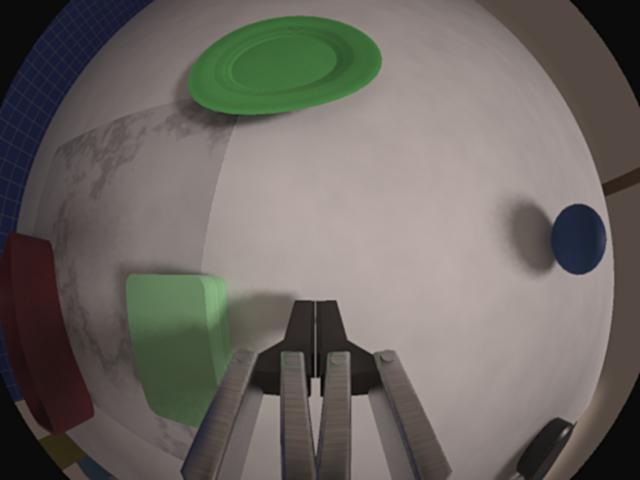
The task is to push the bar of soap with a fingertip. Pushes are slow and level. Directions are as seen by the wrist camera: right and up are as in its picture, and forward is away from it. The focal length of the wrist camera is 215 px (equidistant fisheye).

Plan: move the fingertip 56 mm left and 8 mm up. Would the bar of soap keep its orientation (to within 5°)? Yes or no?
No

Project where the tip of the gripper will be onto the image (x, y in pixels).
[200, 291]

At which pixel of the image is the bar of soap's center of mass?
[180, 352]

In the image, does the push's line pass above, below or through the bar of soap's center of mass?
Above it
